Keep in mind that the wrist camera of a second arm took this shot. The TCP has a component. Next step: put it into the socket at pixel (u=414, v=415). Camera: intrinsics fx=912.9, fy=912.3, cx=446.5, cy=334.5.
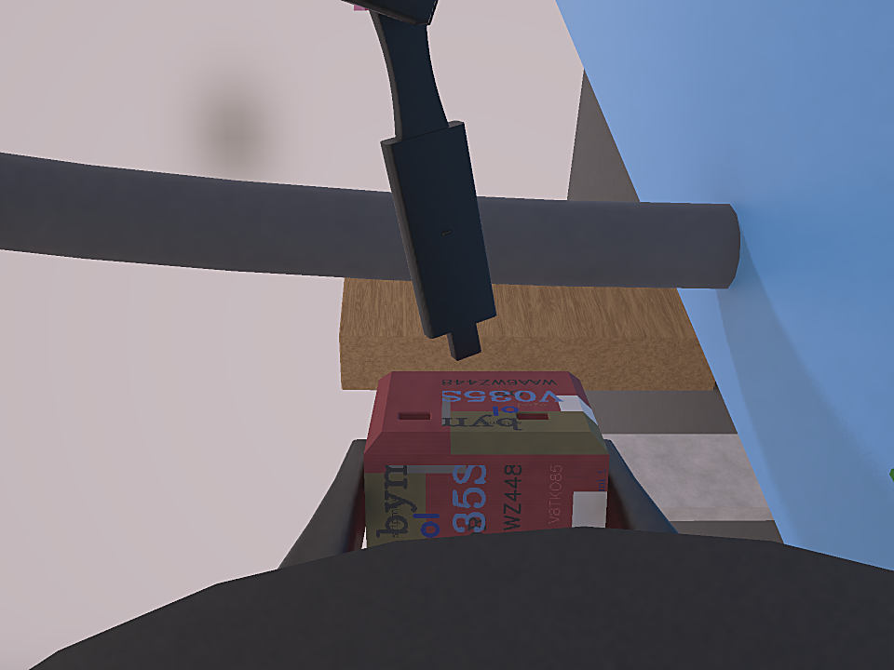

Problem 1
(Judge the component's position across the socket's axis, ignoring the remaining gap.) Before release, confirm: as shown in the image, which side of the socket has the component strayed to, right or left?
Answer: Right
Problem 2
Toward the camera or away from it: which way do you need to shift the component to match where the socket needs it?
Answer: Toward
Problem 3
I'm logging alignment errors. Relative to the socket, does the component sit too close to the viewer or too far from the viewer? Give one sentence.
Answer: It sits too far from the viewer.
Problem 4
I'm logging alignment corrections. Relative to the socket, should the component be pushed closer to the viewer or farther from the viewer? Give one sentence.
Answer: It should be pushed closer to the viewer.
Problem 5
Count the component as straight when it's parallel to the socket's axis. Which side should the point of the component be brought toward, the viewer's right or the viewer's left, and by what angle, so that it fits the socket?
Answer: The viewer's left, 11°
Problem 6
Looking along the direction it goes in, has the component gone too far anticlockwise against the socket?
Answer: Yes
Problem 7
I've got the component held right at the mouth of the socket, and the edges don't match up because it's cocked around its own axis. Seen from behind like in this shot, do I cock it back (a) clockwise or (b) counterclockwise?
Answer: a
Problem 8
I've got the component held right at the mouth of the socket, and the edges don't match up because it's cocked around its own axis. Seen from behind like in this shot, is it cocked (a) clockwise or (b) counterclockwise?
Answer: b
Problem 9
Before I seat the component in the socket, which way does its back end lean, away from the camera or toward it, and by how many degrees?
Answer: Toward the camera, by 7 degrees.
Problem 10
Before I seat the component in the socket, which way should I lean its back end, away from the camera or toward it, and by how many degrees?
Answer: Away from the camera, by 7 degrees.
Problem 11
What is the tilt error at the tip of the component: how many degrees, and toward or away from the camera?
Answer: 7° away from the camera
